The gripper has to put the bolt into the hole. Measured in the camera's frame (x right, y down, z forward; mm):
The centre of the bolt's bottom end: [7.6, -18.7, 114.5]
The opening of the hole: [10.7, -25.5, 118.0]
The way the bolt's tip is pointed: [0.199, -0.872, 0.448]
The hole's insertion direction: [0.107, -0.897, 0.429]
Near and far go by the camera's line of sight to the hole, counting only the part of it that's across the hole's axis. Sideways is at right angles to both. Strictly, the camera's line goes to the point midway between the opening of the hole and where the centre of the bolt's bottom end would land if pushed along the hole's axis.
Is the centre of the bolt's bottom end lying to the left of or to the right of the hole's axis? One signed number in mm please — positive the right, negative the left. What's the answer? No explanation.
-2.2
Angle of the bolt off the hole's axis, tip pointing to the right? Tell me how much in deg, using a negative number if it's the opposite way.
5
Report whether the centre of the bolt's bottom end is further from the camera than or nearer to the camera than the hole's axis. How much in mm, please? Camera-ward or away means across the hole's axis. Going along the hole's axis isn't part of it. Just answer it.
Nearer, 0.2 mm
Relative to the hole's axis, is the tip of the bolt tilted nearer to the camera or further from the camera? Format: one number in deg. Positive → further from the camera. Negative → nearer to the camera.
2
